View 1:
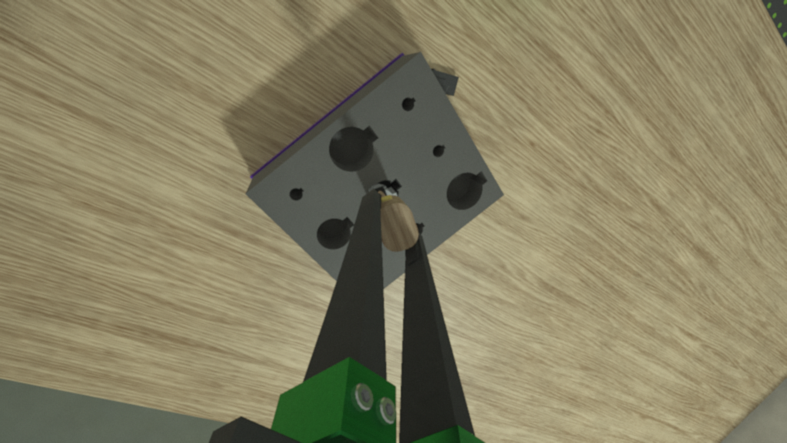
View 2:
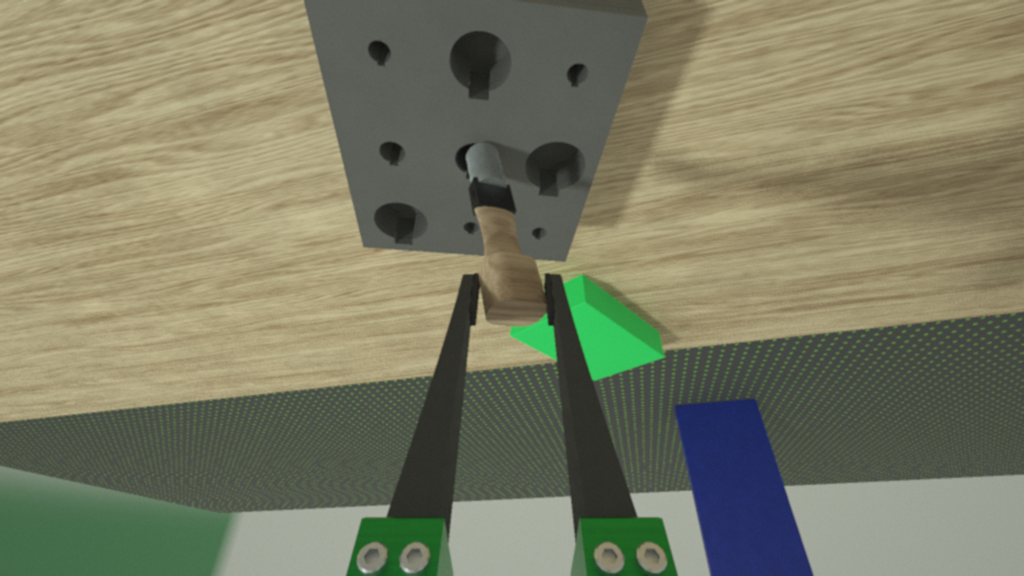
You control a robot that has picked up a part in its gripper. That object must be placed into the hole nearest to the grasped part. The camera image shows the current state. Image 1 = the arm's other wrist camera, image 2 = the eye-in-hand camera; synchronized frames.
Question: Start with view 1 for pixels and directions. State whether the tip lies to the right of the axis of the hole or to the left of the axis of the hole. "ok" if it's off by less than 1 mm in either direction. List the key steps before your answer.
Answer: Tip at (378, 194), hole at (385, 192)
Gap along the axis ≈ 2.4 mm
Pushed straight in, it lands at (377, 193)
Its miss has a component of 8.0 px to the left
Scale that way ≈ 1.27 px/mm
Offset = 8.0 / 1.27 = 6.3 mm
Answer: Left
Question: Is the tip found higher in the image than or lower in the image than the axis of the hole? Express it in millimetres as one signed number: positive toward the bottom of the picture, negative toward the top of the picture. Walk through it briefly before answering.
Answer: Tip at (378, 194), hole at (385, 192)
Gap along the axis ≈ 2.4 mm
Pushed straight in, it lands at (377, 193)
Its miss has a component of 0.1 px toward the bottom of the picture
Scale that way ≈ 1.24 px/mm
Offset = 0.1 / 1.24 = 0.1 mm
Answer: +0.1
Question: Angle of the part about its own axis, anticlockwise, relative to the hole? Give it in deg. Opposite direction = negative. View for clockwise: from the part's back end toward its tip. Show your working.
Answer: Across its tip, its midline runs from (367, 198) to (389, 190)
Matched to the hole, that would run from (369, 202) to (387, 187)
So it's rolled about 18° clockwise
Answer: -18
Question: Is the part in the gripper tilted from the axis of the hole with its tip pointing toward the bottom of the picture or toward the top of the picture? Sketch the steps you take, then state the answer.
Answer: Tip at (378, 194)
50 mm back along its center line: (386, 208)
If it were straight, that would be at (395, 218)
The difference has a component of 10.4 px toward the top of the picture
At about 1.49 px/mm, that's 10.4 / 1.49 = 7.0 mm
Its back end leans asin(7.0 / 50) = 8° that way, so its tip points toward the bottom of the picture
Answer: Down
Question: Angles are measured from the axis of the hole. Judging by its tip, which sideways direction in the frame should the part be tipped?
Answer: Left
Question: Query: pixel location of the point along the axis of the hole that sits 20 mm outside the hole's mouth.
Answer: (392, 201)
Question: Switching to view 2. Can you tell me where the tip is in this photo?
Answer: (482, 155)
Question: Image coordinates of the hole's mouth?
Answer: (475, 160)
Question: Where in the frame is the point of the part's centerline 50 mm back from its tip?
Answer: (498, 227)
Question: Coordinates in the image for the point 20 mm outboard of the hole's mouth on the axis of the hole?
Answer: (473, 186)
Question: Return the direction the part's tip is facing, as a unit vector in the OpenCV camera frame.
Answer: [-0.18, -0.81, 0.56]
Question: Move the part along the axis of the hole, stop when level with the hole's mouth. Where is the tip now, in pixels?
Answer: (482, 152)
